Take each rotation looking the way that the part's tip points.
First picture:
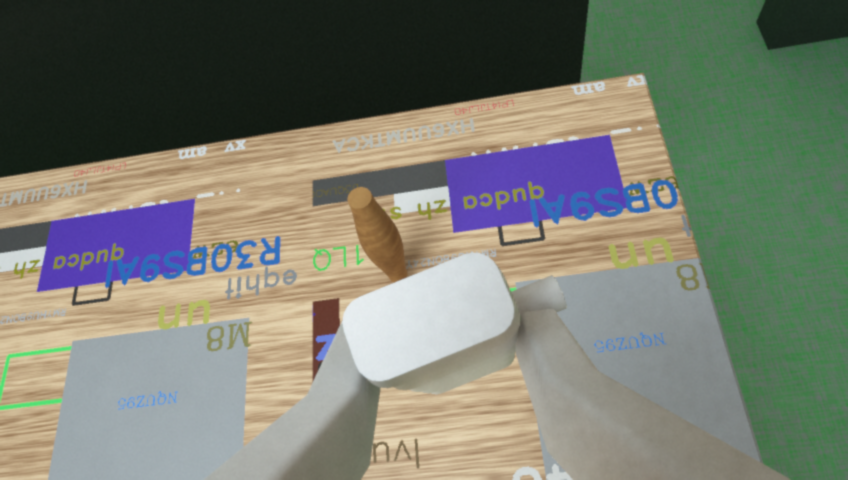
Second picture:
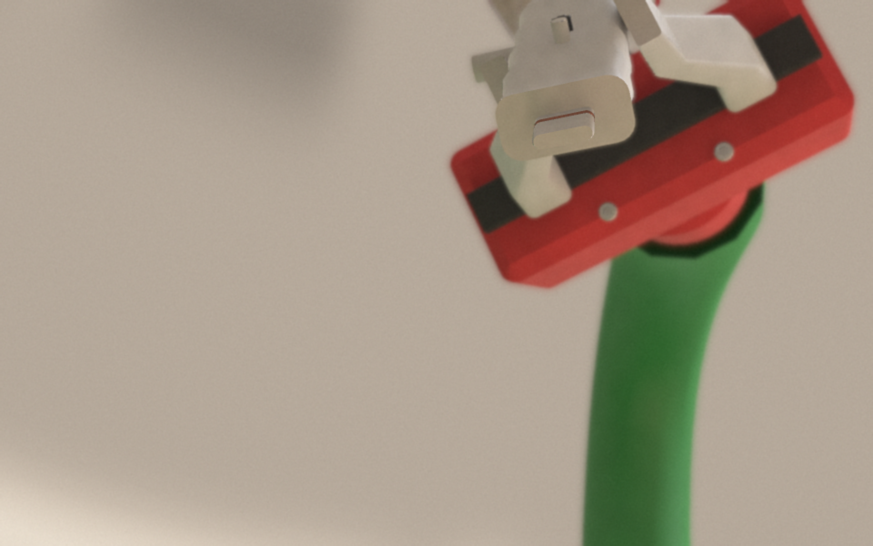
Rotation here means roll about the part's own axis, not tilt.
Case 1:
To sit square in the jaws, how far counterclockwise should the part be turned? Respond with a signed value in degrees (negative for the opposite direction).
-17

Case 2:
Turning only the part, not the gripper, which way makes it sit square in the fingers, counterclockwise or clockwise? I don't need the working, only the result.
Clockwise
